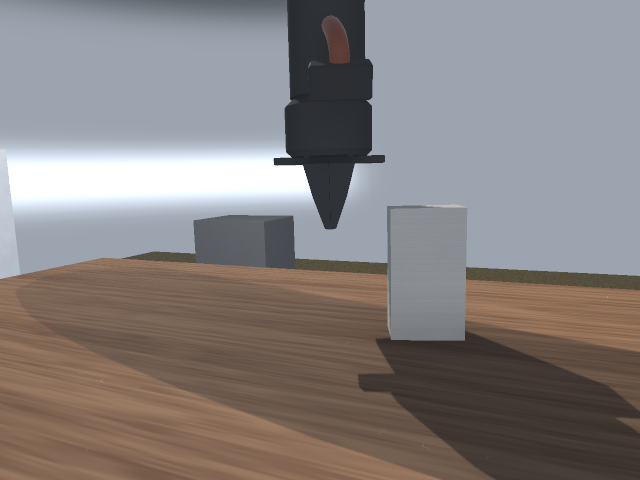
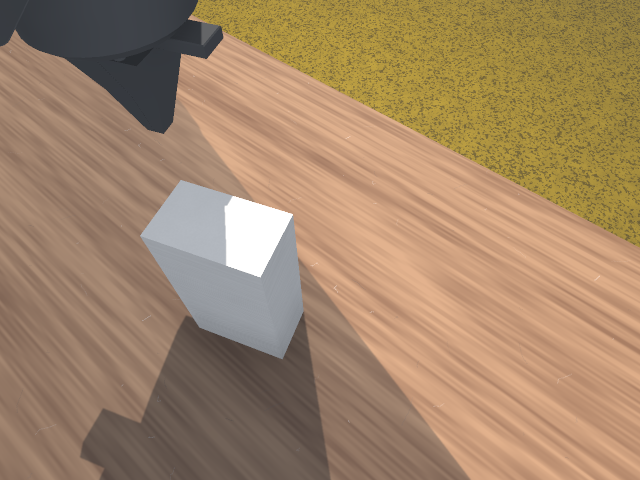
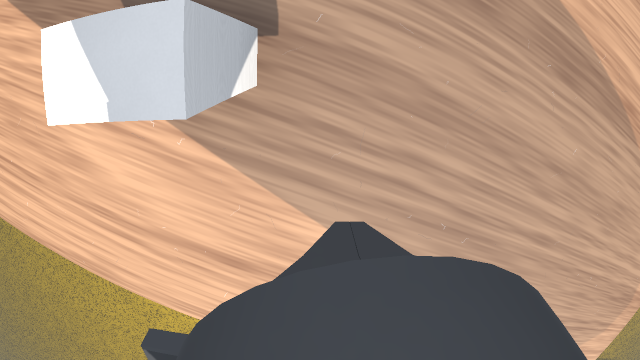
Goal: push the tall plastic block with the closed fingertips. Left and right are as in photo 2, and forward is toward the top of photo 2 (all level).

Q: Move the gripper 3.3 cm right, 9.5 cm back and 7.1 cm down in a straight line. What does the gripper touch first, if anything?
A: The tall plastic block
